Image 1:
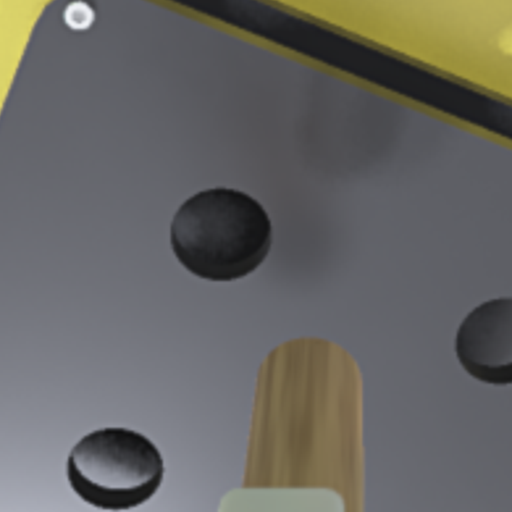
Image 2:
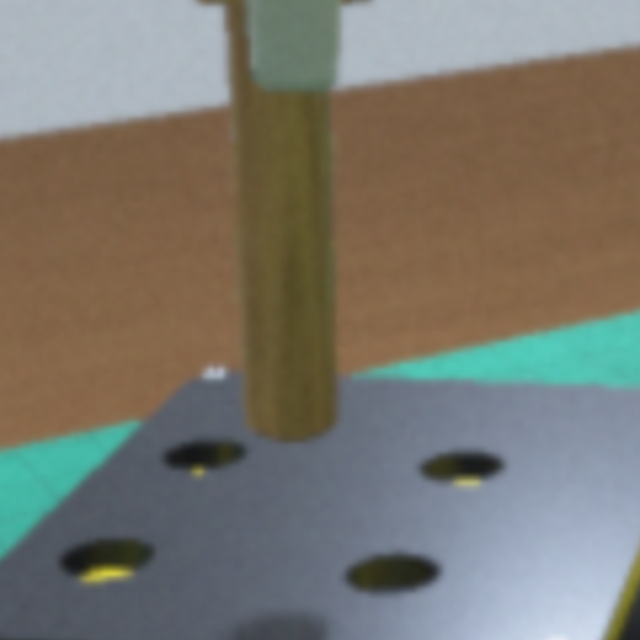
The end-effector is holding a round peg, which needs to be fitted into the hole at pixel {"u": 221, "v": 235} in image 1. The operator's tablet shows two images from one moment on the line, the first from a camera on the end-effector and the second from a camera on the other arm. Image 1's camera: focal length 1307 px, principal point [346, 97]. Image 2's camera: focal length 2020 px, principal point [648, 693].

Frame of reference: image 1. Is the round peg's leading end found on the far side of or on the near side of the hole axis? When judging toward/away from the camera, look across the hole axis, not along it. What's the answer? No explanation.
far side

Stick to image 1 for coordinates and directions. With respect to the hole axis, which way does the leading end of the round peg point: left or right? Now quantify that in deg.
3.9° right

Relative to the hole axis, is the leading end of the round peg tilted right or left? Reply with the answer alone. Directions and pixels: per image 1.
right

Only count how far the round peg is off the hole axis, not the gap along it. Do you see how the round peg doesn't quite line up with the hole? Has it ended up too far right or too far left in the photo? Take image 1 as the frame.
It's ended up too far right.

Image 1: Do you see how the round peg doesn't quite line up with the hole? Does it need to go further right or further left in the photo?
It needs to go further left.

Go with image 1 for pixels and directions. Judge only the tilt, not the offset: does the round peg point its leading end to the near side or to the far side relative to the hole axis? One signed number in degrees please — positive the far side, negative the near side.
0.8

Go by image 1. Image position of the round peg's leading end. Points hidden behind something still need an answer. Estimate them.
[309, 379]

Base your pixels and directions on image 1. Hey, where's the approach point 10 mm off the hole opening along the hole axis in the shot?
[219, 263]

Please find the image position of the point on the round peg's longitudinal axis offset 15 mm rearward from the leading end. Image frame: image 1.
[306, 437]

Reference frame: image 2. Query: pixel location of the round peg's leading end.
[292, 428]

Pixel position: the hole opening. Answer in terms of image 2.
[393, 573]

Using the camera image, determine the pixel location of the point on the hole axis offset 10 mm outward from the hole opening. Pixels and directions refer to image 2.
[387, 516]

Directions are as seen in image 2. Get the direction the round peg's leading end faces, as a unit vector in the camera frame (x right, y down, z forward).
[-0.05, 0.88, 0.48]

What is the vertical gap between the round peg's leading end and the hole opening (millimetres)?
21

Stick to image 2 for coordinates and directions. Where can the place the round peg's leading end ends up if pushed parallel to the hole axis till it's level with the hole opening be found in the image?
[306, 550]

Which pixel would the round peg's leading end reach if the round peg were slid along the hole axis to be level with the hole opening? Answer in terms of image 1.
[304, 308]

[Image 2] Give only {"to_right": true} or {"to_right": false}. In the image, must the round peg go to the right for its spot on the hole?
{"to_right": true}

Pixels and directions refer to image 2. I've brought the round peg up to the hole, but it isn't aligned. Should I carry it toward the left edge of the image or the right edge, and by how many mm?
The right edge, 14 mm

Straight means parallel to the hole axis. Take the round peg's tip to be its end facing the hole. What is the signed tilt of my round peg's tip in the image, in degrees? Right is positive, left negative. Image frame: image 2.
-4.0°

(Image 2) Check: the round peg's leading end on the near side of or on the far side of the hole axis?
far side

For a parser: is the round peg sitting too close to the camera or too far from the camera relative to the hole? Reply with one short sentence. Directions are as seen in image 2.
It is too far from the camera.
